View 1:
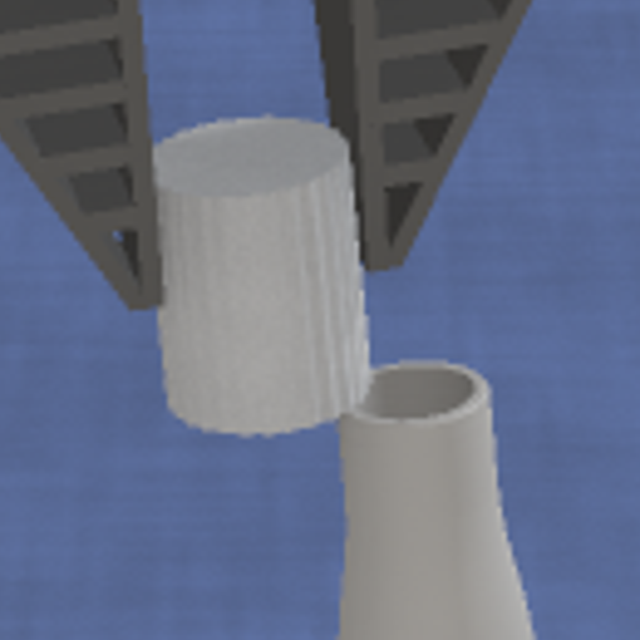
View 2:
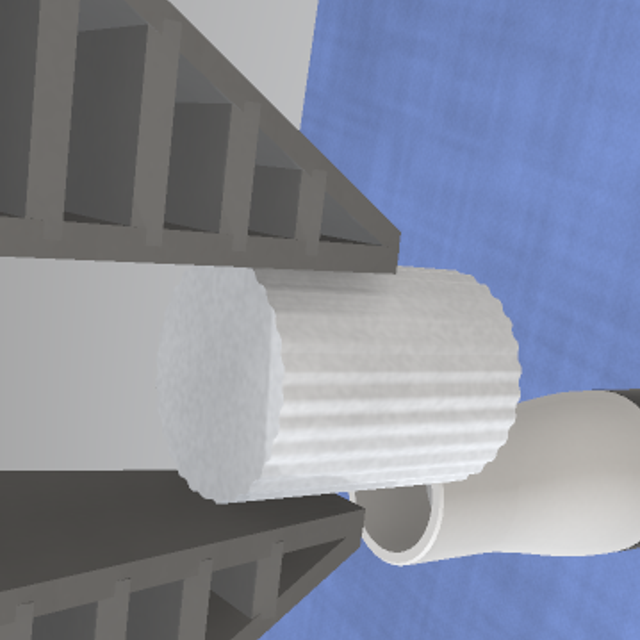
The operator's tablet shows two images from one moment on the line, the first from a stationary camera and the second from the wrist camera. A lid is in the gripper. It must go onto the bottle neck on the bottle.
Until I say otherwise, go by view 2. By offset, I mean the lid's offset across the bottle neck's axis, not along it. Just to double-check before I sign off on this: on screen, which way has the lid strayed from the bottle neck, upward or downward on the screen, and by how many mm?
Upward, 12.1 mm

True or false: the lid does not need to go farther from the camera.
False
